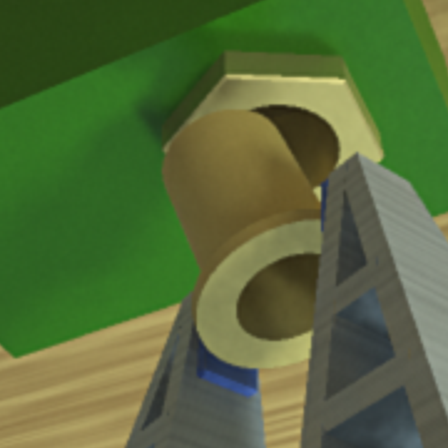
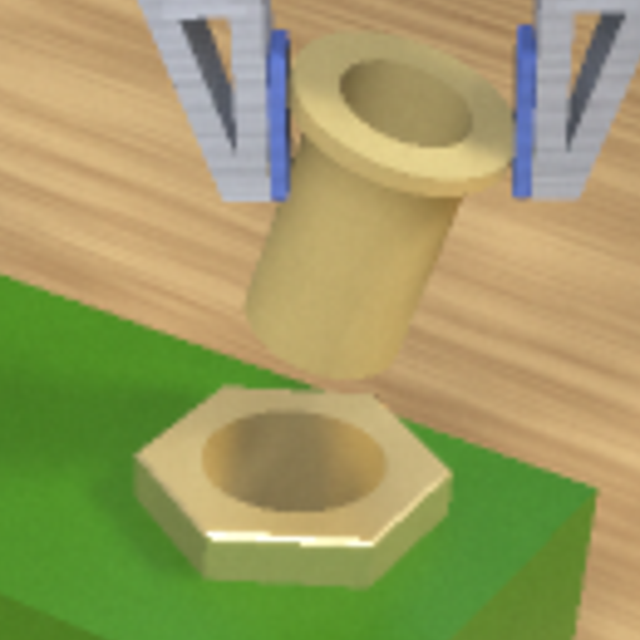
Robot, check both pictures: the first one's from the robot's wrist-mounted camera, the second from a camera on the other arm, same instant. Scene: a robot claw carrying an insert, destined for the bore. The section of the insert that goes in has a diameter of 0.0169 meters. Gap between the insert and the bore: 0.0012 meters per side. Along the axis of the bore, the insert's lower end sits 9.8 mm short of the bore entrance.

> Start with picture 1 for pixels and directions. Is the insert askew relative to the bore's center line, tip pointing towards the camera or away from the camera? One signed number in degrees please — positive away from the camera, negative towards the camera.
6
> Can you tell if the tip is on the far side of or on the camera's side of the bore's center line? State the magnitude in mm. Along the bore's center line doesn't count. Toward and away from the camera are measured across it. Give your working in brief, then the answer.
Picture 1: tip at [223, 163], bore at [275, 155]
Picture 2: tip at [322, 324], bore at [293, 460]
Let g be the gap along the axis, d the offset away from picture 1's camera, and s the offset to the right in picture 1
s ≈ -7.3 mm
In picture 1 it looks 0.4 mm out along the axis: 0.69 g + 0.72 d + 0.03 s = 0.4
In picture 2 it looks 14.2 mm out along the axis: 0.84 g - 0.33 d - 0.42 s = 14.2
Solving: g = 9.9 mm, d = -8.6 mm
Final answer: Camera's side, 8.6 mm
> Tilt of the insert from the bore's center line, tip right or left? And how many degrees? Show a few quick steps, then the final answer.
Tip at [223, 163]
20 mm back along its center line: [271, 258]
If it were straight, that would be at [229, 277]
The difference has a component of 43.3 px right
At about 8.29 px/mm, that's 43.3 / 8.29 = 5.2 mm
Its tail end leans asin(5.2 / 20) = 15° that way, so its tip points left
Final answer: Left, 15 degrees
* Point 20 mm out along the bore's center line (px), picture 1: [285, 257]
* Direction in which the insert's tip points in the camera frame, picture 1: [-0.33, -0.63, 0.70]
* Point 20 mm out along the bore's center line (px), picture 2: [303, 286]
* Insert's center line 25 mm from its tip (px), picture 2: [399, 123]
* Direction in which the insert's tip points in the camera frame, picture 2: [-0.26, 0.61, 0.75]
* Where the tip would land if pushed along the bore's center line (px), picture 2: [317, 405]
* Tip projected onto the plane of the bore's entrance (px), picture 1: [221, 114]
